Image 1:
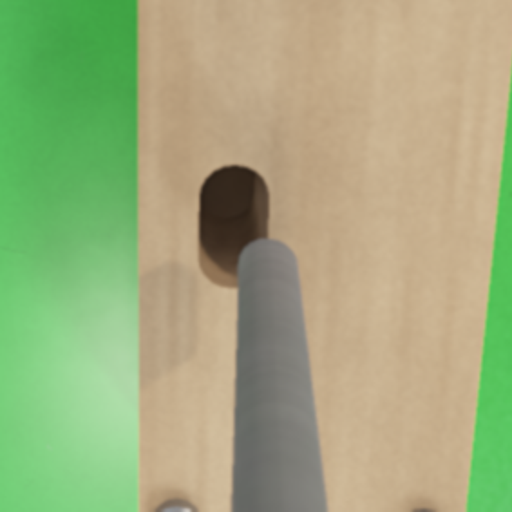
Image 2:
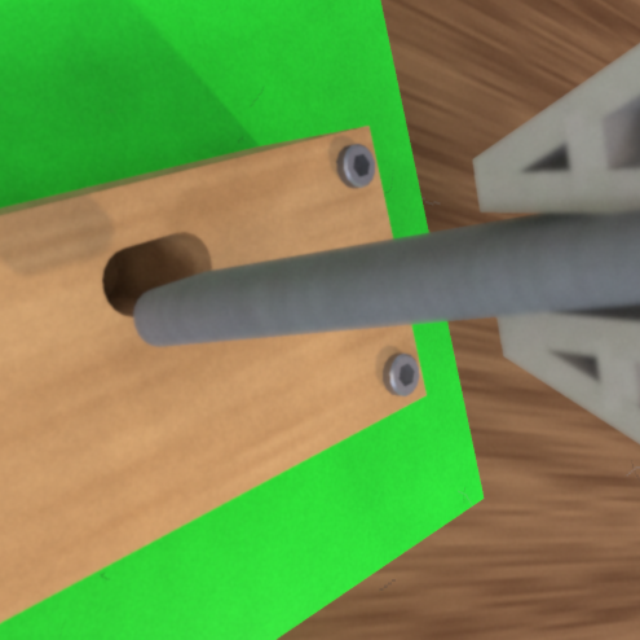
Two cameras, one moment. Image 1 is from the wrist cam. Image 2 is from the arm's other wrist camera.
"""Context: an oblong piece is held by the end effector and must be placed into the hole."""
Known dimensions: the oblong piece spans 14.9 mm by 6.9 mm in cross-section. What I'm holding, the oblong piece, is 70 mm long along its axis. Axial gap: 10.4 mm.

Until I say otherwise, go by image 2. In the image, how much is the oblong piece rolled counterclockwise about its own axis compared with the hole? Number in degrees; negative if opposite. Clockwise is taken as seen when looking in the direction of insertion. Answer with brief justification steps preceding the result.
Across its tip, its midline runs from [178, 280] to [194, 334]
Matched to the hole, that would run from [178, 280] to [193, 334]
So it's rolled about 0°
Final answer: 0

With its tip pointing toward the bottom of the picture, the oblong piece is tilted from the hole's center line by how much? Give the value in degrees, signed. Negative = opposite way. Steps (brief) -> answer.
Tip at [186, 307]
50 mm back along its center line: [508, 264]
If it were straight, that would be at [515, 301]
The difference has a component of 37.2 px toward the top of the picture
At about 11.45 px/mm, that's 37.2 / 11.45 = 3.2 mm
Its back end leans asin(3.2 / 50) = 4° that way, so its tip points toward the bottom of the picture
Final answer: 4

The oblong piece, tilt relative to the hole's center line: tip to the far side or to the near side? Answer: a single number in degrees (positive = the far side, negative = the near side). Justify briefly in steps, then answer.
If it were straight, the oblong piece would be seen about 35° from end-on
It's seen about 34° from end-on
Its back end leans 35 - 34 = 1° to the near side, so its tip points to the far side
Final answer: 1

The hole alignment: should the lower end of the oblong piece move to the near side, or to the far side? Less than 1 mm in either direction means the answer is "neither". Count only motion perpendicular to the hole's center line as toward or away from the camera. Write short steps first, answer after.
Image 2: tip at [186, 307], hole at [159, 273]
Image 1: tip at [267, 297], hole at [233, 227]
Let g be the gap along the axis, d the offset away from image 2's camera, and s the offset downward in image 2
s ≈ 4.4 mm
In image 2 it looks 2.9 mm out along the axis: 0.55 g + 0.84 d - 0.02 s = 2.9
In image 1 it looks 8.4 mm out along the axis: 0.4 g - 0.85 d + 0.34 s = 8.4
Solving: g = 10.4 mm, d = -3.2 mm
Final answer: far side

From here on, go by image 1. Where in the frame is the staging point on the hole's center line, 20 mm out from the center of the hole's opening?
[242, 304]

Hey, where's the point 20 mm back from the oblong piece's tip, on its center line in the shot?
[271, 399]

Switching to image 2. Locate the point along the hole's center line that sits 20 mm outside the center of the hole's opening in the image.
[255, 267]

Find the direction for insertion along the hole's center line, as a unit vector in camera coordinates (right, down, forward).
[-0.71, 0.04, 0.70]

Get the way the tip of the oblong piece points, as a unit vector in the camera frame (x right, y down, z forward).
[-0.70, 0.11, 0.71]

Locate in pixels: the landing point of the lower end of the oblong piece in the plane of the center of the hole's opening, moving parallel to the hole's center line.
[139, 308]

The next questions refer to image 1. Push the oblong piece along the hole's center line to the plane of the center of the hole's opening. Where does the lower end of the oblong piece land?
[260, 258]

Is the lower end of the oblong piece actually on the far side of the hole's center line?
yes

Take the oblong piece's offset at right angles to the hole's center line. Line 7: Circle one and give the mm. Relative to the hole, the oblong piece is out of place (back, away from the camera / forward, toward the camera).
Back, away from the camera, 4.7 mm

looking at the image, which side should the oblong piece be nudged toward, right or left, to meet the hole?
left
